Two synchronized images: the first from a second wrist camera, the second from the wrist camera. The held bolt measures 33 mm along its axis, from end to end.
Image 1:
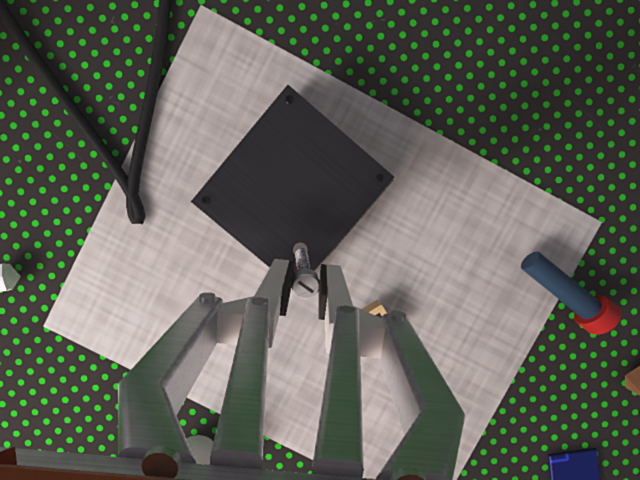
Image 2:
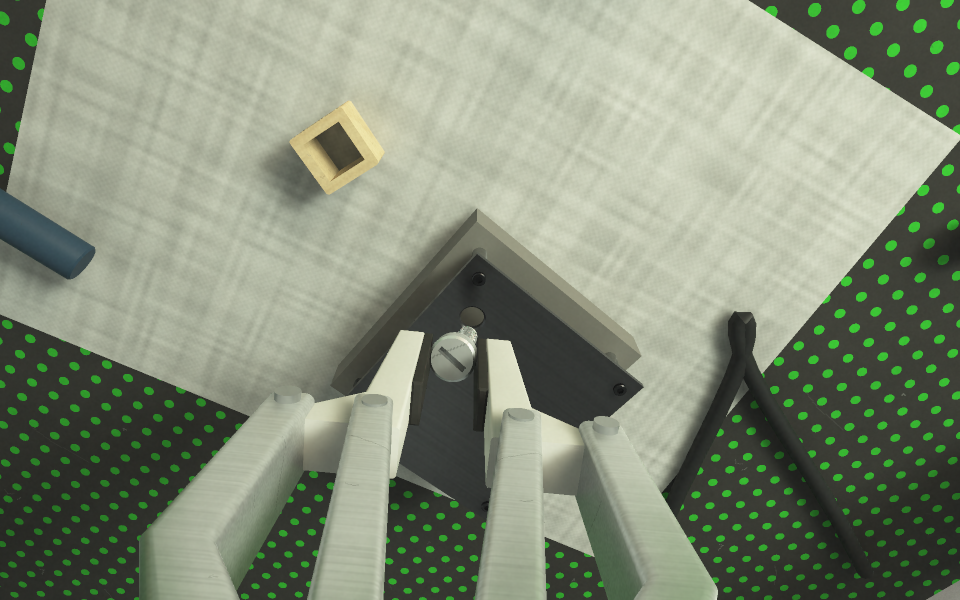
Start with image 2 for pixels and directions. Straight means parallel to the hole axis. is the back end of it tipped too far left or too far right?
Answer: left
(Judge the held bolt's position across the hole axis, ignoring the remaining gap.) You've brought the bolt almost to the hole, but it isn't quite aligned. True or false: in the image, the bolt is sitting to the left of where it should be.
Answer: True
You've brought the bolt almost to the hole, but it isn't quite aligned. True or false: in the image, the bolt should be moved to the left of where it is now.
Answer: False
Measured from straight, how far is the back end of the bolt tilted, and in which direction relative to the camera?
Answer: 19°, toward the camera
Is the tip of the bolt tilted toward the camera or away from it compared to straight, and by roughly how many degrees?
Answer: Away from the camera, 19°
